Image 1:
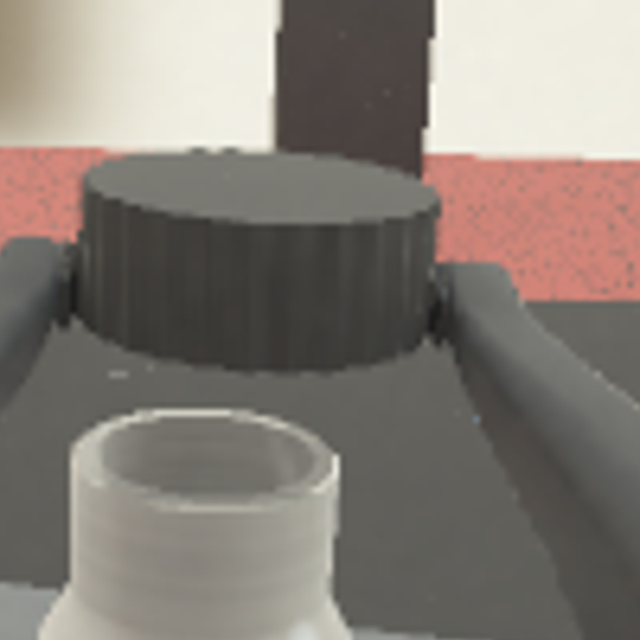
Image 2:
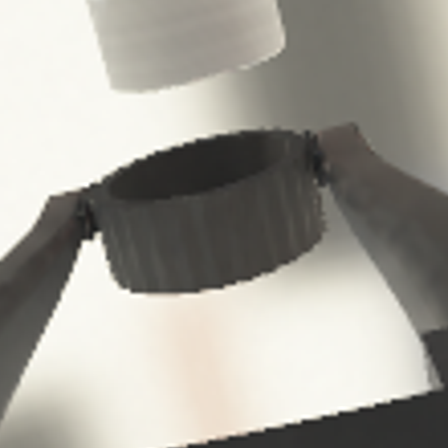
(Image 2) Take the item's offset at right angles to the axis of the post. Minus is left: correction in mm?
4.0 mm
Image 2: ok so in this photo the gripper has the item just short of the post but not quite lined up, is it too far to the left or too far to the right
too far to the left
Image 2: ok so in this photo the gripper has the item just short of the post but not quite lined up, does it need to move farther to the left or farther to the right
farther to the right
